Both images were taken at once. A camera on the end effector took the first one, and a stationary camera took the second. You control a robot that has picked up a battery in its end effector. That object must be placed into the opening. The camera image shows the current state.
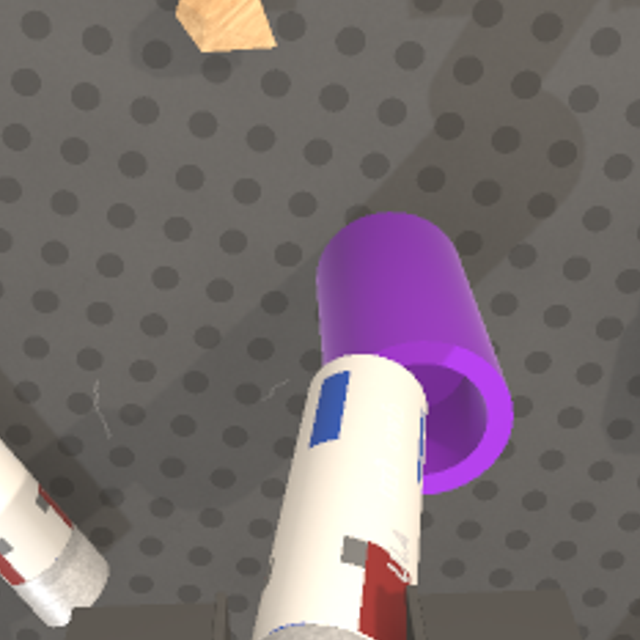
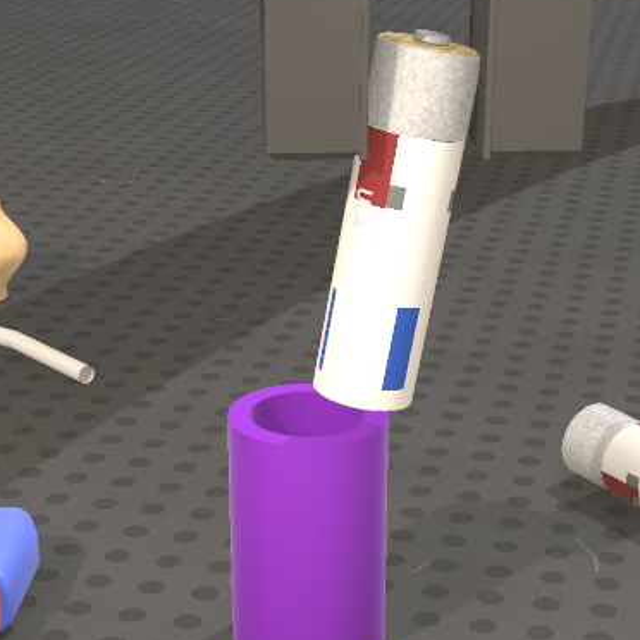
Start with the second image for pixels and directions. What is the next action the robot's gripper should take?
Tilt the battery's back end 10° to the left and 3° nearer to the camera, pivoting on its tip. Shift the battery 7.8 mm to the left and 6.9 mm further from the camera. Then guide it straight in.
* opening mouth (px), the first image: (420, 420)
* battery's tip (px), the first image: (367, 401)
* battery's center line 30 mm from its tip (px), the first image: (338, 603)
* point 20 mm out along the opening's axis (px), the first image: (445, 532)
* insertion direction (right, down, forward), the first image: [0.01, -0.36, 0.93]
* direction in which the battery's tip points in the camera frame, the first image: [0.18, -0.40, 0.90]
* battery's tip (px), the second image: (361, 394)
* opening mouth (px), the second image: (308, 413)
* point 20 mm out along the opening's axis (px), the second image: (307, 284)
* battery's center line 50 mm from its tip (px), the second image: (430, 42)
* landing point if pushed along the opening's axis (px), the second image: (361, 432)
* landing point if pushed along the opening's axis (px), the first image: (363, 373)
